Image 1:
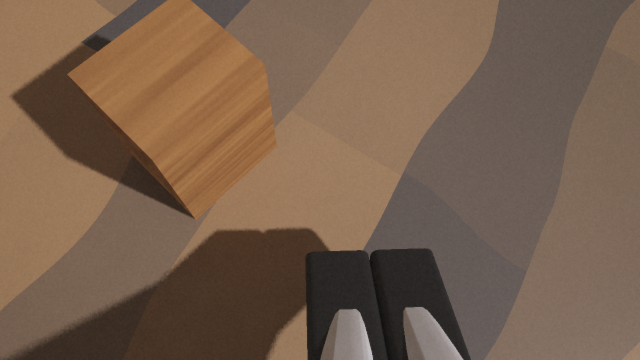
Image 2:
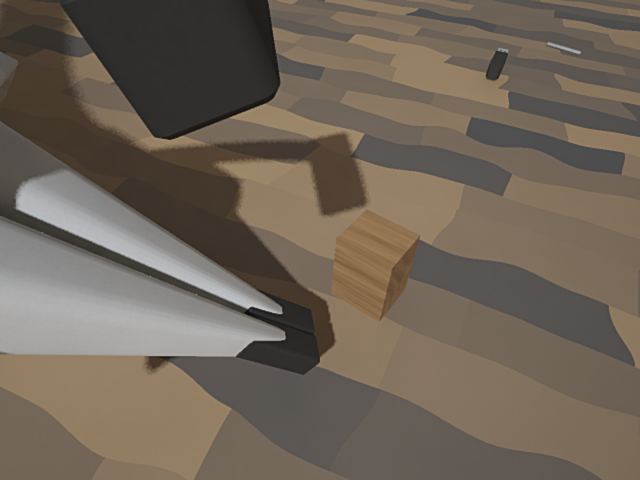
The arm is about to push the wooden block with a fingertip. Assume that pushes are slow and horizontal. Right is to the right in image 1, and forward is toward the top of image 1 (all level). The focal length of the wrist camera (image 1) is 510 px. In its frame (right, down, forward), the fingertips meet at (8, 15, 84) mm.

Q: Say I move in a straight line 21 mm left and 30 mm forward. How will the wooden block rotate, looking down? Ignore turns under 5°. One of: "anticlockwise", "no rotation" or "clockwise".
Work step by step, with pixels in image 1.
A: The push goes from (368, 270) to (247, 106).
In image 1, it goes mostly up.
The center of mass is at (188, 116). Projected to the push's height, it's at (185, 110).
The push's line passes right of the center of mass.
Pushing up, right of the center of mass, turns it counterclockwise.
Answer: anticlockwise

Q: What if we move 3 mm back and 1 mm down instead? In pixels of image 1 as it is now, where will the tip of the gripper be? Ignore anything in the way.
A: (368, 292)

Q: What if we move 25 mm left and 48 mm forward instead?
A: (235, 25)
